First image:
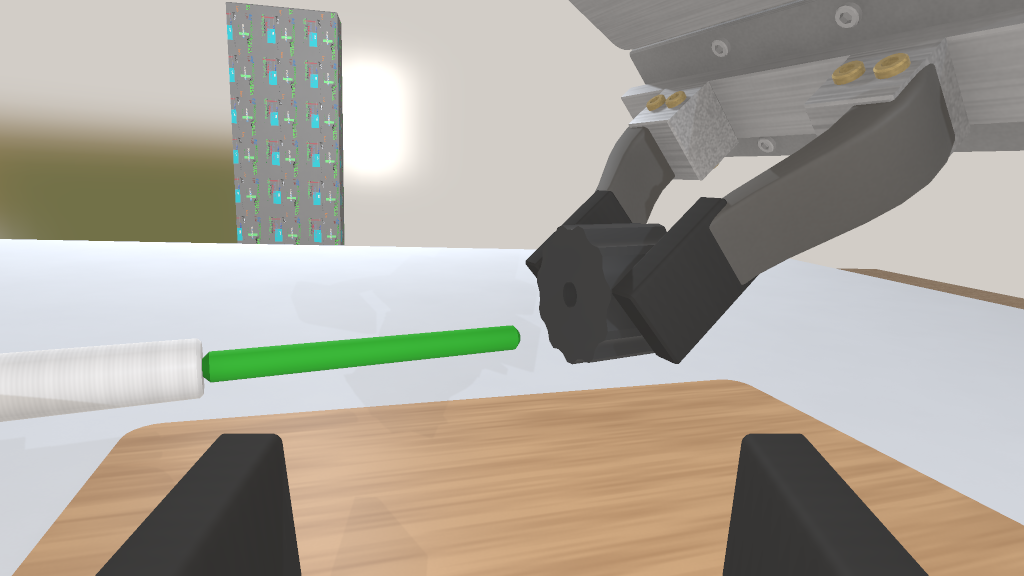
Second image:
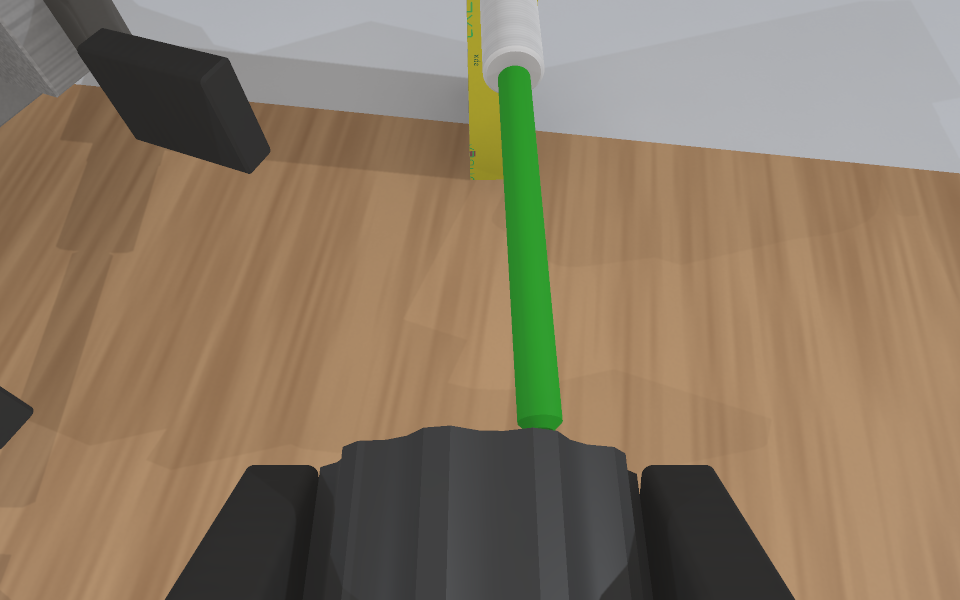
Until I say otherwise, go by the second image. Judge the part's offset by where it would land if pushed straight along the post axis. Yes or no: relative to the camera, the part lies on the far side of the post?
No
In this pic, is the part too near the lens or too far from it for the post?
Too near
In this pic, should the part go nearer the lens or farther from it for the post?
Farther
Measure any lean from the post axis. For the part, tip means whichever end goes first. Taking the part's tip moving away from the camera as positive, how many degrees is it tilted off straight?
2°
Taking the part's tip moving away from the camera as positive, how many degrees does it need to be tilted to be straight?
-2°
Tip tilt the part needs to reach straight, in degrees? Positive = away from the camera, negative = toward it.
-2°
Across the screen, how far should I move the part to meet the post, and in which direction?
6.8 mm to the right
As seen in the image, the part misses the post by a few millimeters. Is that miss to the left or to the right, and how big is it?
To the left, 6.8 mm
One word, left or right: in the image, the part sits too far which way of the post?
left
